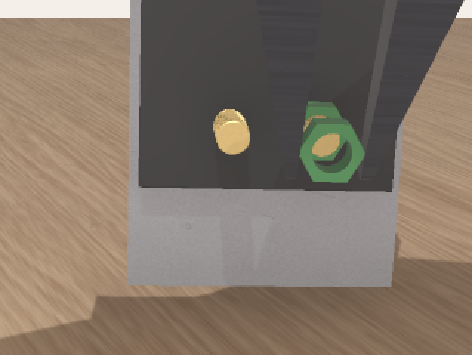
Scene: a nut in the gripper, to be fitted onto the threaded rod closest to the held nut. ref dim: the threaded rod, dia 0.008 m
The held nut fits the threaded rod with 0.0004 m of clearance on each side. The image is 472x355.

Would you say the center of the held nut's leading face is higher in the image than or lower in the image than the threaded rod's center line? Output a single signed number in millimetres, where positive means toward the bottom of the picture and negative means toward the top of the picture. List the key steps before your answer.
Leading end at (327, 146), threaded rod at (323, 140)
Gap along the axis ≈ 7.2 mm
Pushed straight on, it lands at (322, 139)
Its miss has a component of 0.8 px toward the top of the picture
Scale that way ≈ 4.29 px/mm
Offset = 0.8 / 4.29 = 0.2 mm
=> -0.2
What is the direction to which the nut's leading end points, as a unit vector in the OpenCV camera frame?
[-0.12, -0.26, 0.96]
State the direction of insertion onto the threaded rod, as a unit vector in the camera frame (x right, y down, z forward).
[-0.12, -0.26, 0.96]
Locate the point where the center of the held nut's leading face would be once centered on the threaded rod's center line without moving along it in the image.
(328, 147)
